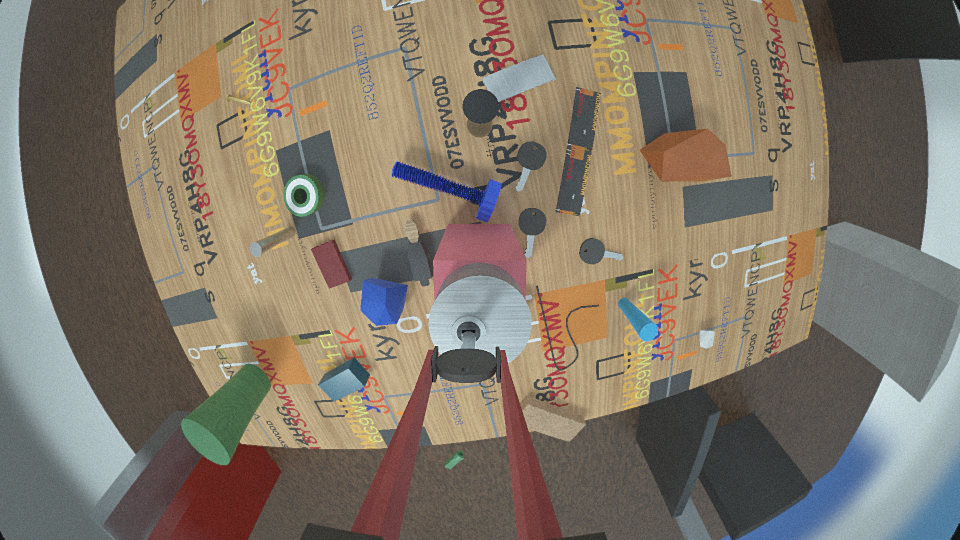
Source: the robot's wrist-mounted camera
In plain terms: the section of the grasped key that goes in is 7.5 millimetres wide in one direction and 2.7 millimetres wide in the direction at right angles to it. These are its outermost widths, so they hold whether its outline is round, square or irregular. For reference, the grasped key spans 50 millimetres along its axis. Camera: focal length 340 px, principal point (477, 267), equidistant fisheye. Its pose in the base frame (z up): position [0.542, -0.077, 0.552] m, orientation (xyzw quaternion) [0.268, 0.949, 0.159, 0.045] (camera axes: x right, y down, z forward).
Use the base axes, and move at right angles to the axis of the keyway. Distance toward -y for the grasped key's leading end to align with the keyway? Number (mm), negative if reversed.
0.0
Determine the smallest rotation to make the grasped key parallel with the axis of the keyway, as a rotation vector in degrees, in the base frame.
[0, 0, 0]
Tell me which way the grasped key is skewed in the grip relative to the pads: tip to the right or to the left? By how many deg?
0°
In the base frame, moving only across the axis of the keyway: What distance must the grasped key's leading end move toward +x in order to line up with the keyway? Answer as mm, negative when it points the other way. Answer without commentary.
0.0
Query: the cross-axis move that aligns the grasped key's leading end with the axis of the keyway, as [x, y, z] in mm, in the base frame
[0.0, 0.0, 0.0]
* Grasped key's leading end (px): (468, 333)
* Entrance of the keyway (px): (468, 332)
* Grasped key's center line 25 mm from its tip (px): (467, 353)
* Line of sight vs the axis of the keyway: 22°
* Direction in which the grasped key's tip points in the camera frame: [0.00, -0.20, 0.98]
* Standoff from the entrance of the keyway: 1.9 mm
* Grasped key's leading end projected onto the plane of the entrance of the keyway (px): (468, 332)
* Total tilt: 0°
